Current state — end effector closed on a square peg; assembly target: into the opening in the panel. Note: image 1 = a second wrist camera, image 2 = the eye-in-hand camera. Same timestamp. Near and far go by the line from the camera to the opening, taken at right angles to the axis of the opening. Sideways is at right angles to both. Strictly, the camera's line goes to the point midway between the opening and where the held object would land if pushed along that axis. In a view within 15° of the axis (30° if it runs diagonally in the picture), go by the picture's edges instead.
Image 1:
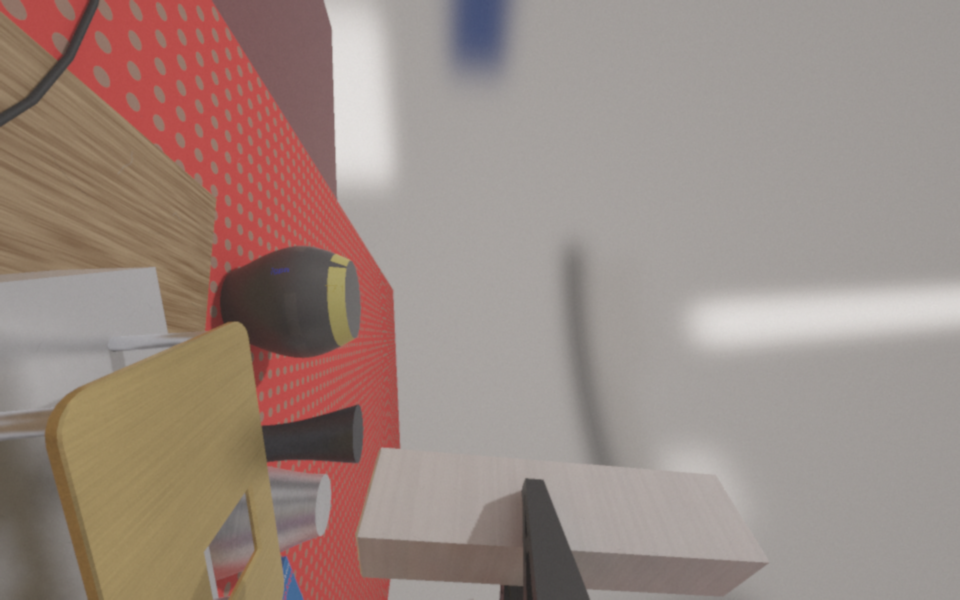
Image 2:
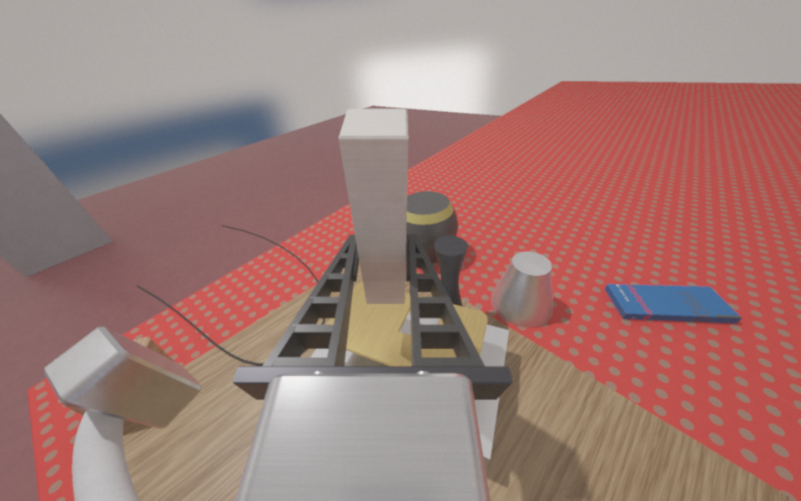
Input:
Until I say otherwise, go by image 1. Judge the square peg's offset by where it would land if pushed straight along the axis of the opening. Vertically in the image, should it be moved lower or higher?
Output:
Lower

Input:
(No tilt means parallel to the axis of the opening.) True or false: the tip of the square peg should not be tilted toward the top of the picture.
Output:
True

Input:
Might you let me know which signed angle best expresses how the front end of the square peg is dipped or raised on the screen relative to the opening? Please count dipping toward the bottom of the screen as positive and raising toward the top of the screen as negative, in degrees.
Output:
-11°

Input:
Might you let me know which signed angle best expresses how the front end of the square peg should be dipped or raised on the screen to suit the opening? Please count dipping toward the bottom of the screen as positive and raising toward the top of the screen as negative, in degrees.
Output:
+11°

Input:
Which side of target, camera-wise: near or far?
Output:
Near.

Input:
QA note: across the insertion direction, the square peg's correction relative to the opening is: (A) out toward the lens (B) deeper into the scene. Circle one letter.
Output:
B
